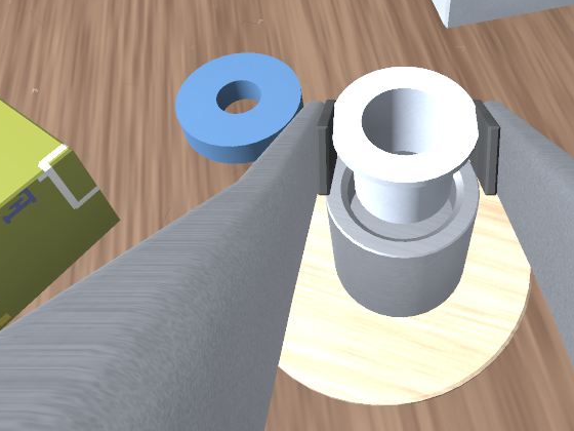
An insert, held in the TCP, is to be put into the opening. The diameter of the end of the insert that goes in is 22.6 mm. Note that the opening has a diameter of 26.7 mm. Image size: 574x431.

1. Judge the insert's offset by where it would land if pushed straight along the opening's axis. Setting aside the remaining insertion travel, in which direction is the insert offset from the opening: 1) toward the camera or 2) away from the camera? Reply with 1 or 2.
1
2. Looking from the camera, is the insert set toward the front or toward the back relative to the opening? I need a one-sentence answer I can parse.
It is set toward the front.
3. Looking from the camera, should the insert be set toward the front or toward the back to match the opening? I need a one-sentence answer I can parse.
It should be set toward the back.
